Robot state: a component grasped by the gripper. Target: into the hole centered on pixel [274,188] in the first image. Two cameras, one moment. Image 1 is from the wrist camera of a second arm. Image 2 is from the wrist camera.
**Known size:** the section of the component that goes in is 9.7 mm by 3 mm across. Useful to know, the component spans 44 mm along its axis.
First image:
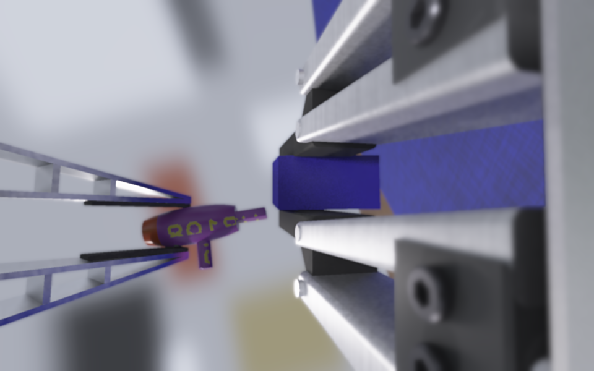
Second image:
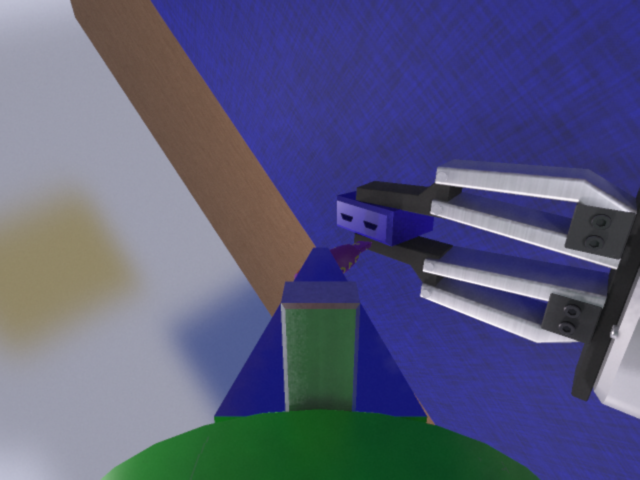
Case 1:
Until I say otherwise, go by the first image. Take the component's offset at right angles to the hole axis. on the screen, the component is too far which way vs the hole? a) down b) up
a
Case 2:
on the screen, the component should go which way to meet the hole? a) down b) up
b
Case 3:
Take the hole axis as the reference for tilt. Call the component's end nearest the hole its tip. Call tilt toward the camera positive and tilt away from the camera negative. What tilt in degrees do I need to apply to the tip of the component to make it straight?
+3°
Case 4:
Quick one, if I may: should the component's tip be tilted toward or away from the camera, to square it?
Toward
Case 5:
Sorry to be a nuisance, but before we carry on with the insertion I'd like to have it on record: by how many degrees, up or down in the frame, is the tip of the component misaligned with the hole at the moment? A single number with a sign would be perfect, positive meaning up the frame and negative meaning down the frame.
+9°
